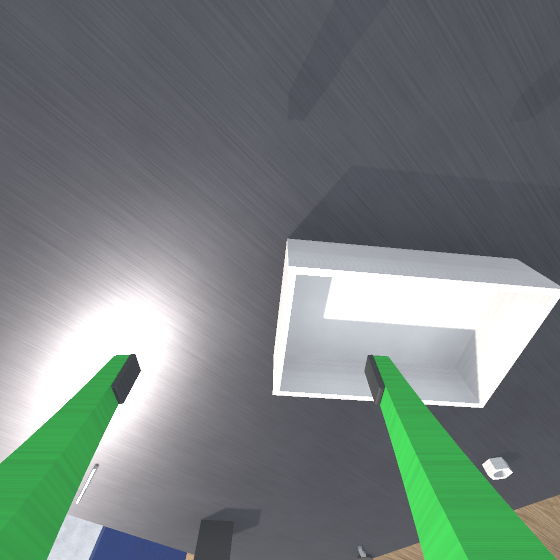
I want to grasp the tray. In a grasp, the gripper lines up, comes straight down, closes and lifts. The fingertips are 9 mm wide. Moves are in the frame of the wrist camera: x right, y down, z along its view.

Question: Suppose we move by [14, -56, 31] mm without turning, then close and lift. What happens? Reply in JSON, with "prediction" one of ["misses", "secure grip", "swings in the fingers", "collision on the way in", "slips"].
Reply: {"prediction": "misses"}

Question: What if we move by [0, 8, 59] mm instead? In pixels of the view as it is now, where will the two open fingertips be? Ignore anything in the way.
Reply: [187, 346] and [336, 347]

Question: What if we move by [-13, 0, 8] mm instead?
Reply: [116, 356] and [329, 357]

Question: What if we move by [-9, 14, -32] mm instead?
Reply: [50, 442] and [367, 443]

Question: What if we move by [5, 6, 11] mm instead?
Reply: [163, 367] and [369, 368]

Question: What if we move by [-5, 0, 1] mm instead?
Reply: [127, 361] and [352, 362]

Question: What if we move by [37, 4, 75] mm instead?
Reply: [252, 334] and [388, 335]

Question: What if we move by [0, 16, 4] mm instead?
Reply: [143, 398] and [363, 398]
